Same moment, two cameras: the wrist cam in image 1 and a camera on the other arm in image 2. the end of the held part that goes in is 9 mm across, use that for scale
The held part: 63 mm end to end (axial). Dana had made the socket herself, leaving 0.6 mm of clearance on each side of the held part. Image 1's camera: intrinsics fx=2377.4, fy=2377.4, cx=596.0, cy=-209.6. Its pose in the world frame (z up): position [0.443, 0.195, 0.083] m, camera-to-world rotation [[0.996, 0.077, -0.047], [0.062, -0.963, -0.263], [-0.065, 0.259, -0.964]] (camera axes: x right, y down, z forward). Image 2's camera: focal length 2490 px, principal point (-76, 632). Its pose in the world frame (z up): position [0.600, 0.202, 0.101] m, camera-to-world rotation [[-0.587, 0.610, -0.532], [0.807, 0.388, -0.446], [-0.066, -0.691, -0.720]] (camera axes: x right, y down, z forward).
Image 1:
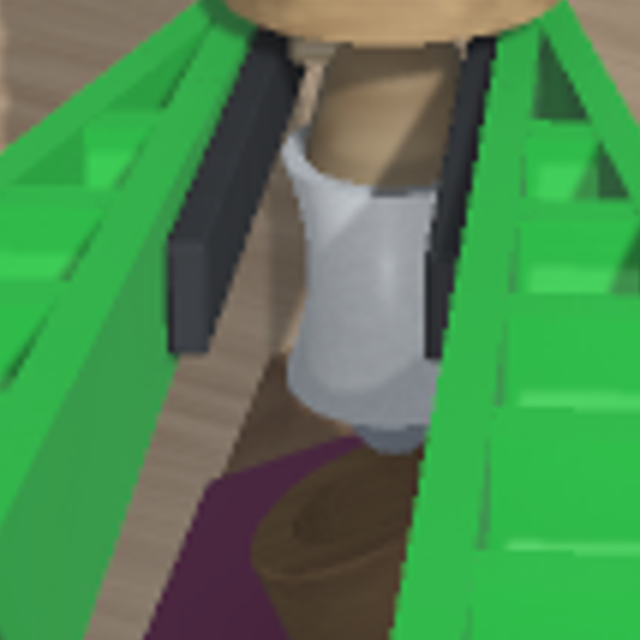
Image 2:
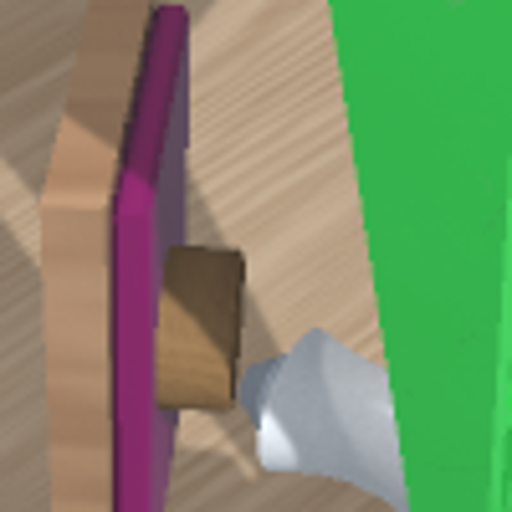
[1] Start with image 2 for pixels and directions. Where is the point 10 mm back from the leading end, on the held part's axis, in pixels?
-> (332, 413)

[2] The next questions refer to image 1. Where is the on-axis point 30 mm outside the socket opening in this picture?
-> (186, 139)

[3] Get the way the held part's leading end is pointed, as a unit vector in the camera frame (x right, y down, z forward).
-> [-0.02, 0.96, 0.27]

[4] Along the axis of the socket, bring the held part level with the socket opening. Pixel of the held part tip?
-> (402, 454)

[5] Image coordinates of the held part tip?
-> (394, 437)

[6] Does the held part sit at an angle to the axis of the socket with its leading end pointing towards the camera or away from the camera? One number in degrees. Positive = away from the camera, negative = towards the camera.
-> 9

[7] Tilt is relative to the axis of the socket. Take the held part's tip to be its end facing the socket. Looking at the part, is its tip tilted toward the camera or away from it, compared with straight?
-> away

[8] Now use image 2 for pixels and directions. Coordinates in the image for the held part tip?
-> (247, 383)

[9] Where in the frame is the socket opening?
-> (237, 331)

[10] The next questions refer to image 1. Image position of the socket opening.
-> (357, 500)

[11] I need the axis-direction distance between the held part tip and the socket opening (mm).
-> 2

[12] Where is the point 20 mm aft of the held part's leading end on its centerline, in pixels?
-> (394, 189)

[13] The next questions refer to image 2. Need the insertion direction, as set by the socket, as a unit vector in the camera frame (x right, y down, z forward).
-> [-0.98, -0.09, 0.17]

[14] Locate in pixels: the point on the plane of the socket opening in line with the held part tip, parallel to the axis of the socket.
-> (233, 382)
